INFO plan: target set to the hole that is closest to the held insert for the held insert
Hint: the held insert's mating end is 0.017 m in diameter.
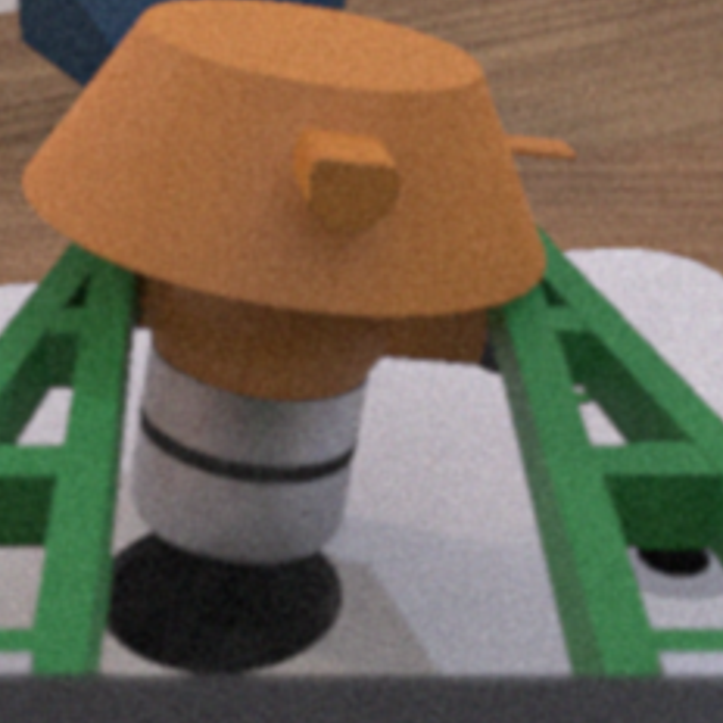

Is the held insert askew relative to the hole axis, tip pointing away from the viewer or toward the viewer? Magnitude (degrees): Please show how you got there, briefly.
If it were straight, the held insert would be seen about 55° from end-on
It's seen about 61° from end-on
Its top leans 61 - 55 = 6° away from the viewer, so its tip points toward the viewer
Answer: toward, 6 deg
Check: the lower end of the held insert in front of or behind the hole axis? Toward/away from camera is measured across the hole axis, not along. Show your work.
Tip at (234, 508), hole at (218, 591)
Gap along the axis ≈ 4.2 mm
Pushed straight in, it lands at (234, 552)
Its miss has a component of 39.0 px away from the viewer
Scale that way ≈ 7.91 px/mm
Offset = 39.0 / 7.91 = 4.9 mm
Answer: behind
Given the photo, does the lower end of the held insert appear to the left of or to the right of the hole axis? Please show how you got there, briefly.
Tip at (234, 508), hole at (218, 591)
Gap along the axis ≈ 4.2 mm
Pushed straight in, it lands at (234, 552)
Its miss has a component of 16.6 px to the right
Scale that way ≈ 12.77 px/mm
Offset = 16.6 / 12.77 = 1.3 mm
Answer: right
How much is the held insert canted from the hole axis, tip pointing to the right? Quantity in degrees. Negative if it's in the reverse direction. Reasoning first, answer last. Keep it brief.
Tip at (234, 508)
30 mm back along its center line: (294, 146)
If it were straight, that would be at (230, 156)
The difference has a component of 65.0 px to the right
At about 13.76 px/mm, that's 65.0 / 13.76 = 4.7 mm
Its top leans asin(4.7 / 30) = 9° that way, so its tip points to the left
Answer: -9
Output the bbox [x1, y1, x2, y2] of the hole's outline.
[105, 523, 332, 668]
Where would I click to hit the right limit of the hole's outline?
(332, 590)
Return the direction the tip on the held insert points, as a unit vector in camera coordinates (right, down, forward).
[-0.14, 0.95, 0.28]
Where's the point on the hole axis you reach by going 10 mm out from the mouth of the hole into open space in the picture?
(216, 481)
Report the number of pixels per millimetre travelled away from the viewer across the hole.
8.2
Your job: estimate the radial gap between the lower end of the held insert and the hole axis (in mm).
5.1 mm
